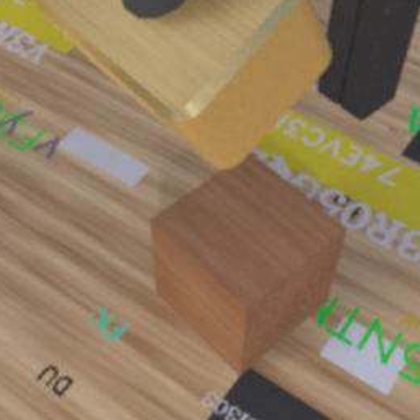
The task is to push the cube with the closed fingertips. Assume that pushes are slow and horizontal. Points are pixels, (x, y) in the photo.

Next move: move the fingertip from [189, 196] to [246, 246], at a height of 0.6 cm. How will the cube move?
It slides, and turns clockwise by about 10° (seen from above).
